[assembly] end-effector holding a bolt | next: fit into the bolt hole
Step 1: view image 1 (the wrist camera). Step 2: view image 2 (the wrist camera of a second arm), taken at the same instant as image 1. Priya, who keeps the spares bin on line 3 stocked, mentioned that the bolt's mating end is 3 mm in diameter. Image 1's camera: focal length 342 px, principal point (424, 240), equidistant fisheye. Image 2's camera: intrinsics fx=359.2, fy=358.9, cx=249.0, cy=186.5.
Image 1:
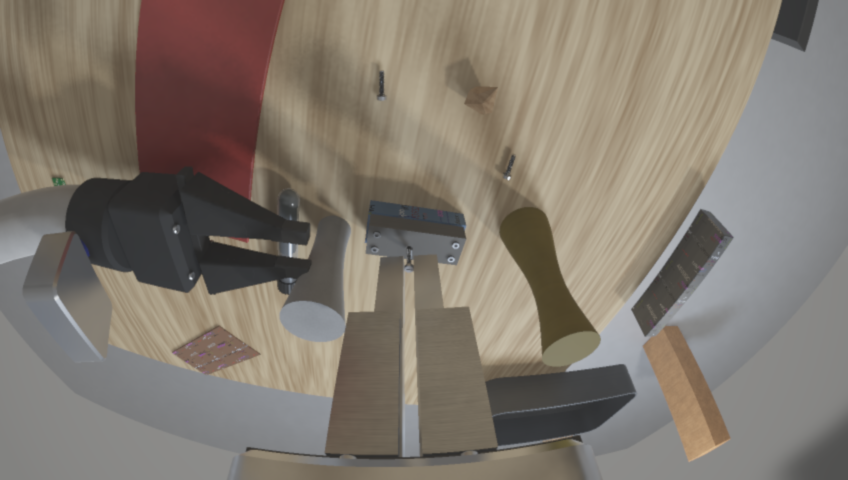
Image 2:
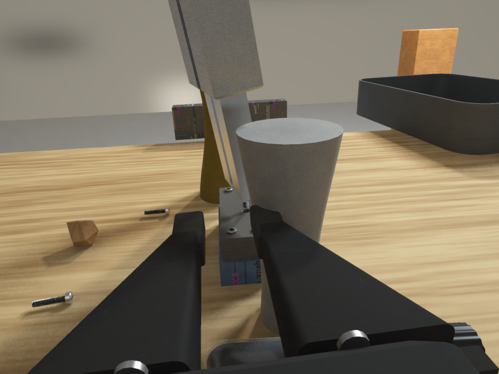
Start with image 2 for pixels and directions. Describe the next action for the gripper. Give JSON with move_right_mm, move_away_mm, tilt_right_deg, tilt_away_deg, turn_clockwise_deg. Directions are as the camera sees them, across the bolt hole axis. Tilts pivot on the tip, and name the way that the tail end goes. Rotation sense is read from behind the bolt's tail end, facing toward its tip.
{"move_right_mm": 0.0, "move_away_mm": 0.1, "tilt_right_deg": 0, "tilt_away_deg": 0, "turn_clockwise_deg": 0}

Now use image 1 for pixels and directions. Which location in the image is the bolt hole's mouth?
(409, 248)

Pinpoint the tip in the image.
(409, 250)

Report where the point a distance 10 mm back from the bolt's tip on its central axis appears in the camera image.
(409, 262)

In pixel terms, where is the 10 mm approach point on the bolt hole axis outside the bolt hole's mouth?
(409, 259)

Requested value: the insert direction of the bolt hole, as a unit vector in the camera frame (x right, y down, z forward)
[-0.04, -0.63, 0.77]

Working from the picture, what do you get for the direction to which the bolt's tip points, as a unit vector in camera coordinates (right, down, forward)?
[-0.04, -0.63, 0.77]

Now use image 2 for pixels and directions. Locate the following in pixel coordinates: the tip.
(245, 207)

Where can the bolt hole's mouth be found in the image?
(245, 210)

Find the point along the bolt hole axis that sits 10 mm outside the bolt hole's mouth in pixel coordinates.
(245, 193)

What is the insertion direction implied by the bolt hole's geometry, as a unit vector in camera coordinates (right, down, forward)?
[0.04, 0.92, 0.39]

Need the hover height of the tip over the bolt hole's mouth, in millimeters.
2.1

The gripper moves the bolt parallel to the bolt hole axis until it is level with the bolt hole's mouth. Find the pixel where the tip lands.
(245, 210)

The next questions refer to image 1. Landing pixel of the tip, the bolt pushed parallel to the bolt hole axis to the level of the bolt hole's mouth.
(409, 248)

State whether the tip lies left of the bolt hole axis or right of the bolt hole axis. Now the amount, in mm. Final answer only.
0.1 mm left
